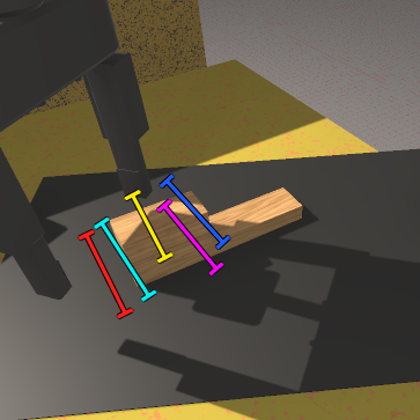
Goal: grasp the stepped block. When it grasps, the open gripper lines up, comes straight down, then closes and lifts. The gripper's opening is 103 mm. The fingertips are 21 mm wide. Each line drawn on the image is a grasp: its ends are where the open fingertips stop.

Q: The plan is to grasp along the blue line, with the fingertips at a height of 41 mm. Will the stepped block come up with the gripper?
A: Yes
